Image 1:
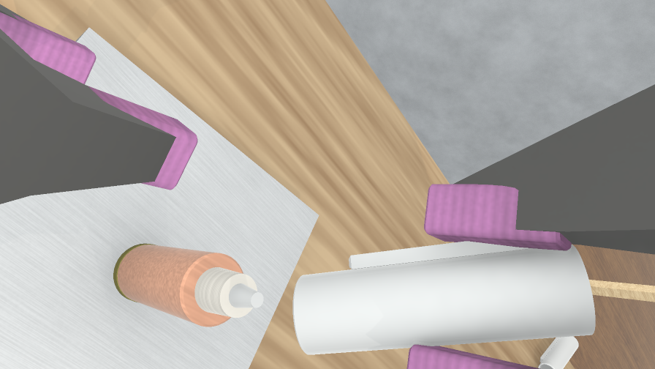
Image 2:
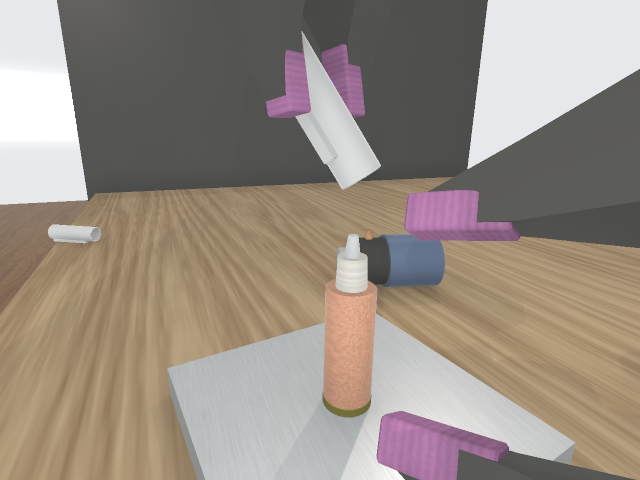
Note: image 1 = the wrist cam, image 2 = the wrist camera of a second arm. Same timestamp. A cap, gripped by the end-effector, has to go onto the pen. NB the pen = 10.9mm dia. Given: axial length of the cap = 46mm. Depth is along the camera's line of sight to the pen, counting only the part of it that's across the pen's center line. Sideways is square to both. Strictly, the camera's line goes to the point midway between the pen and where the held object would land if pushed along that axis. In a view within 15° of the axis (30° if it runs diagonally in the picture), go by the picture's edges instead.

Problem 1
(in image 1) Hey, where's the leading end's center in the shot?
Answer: (305, 314)
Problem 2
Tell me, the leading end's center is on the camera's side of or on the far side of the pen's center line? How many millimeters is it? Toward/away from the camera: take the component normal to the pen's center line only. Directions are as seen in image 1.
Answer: 2 mm to the camera's side
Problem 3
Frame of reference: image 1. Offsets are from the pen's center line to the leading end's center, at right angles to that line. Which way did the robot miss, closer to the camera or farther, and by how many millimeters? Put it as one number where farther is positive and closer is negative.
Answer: -2 mm
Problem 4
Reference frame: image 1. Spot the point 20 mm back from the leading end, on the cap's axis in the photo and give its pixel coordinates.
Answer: (415, 303)
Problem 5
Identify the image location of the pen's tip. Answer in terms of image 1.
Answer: (257, 300)
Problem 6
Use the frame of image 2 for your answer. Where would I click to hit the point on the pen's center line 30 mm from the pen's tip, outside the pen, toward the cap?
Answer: (357, 141)
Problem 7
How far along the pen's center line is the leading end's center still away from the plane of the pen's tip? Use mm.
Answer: 19 mm
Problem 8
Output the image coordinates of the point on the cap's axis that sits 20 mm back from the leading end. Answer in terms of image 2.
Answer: (328, 122)
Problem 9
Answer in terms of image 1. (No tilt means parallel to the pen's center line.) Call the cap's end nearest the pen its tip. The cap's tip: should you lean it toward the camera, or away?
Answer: away
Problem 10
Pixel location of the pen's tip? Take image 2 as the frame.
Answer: (353, 235)
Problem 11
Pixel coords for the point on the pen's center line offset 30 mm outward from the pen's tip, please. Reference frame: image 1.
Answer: (357, 324)
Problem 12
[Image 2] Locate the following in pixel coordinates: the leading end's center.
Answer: (361, 178)
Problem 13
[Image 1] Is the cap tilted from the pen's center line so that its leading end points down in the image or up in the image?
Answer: down
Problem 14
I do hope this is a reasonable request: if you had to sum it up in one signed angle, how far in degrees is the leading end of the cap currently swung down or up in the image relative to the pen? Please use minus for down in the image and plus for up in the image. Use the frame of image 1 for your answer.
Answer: -17°
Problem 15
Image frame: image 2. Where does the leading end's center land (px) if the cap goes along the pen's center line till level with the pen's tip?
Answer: (359, 236)
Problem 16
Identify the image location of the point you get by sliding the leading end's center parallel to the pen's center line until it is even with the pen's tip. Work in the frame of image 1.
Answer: (248, 300)
